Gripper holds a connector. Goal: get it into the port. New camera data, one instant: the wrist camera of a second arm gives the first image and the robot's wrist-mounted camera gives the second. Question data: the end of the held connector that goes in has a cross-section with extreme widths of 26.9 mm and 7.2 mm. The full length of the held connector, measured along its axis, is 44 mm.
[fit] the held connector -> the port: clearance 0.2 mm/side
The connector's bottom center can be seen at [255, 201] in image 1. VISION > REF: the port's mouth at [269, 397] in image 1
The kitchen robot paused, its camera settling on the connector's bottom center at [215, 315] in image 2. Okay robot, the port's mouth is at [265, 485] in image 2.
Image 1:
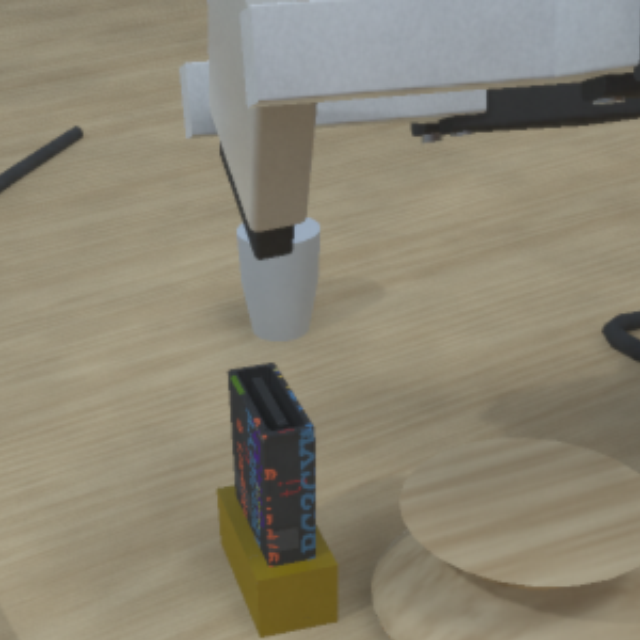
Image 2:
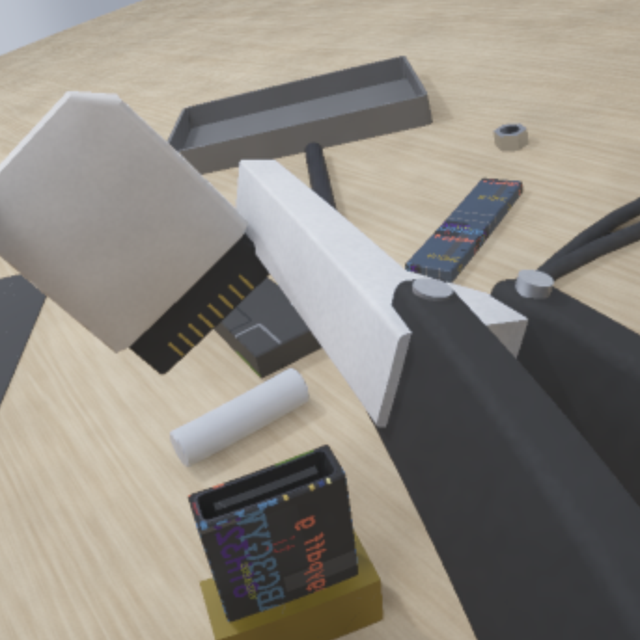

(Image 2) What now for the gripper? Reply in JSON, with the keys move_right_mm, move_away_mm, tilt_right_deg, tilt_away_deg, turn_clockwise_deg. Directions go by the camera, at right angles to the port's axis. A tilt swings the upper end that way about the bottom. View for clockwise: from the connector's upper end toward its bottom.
{"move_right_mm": 1.0, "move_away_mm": -1.3, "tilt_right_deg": 28, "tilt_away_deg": 0, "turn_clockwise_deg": 0}
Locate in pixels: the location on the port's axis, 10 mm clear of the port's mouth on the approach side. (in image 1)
[267, 353]
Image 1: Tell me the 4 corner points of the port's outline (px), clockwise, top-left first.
[235, 371], [269, 365], [305, 425], [269, 431]
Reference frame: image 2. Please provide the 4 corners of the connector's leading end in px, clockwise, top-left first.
[156, 358], [265, 252], [278, 266], [162, 378]
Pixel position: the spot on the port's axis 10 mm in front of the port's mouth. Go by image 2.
[256, 450]
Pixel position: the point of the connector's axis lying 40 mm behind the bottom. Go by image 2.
[41, 159]
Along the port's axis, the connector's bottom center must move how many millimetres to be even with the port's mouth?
41.0 mm
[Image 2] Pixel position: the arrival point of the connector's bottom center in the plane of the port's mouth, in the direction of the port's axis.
[259, 482]
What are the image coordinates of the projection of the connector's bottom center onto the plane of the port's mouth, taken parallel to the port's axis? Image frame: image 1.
[264, 399]
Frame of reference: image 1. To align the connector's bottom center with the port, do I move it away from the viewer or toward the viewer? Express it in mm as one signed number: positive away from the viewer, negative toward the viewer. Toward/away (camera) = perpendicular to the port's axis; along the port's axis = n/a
1.1
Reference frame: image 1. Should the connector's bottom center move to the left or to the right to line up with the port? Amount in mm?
Right, 1.1 mm
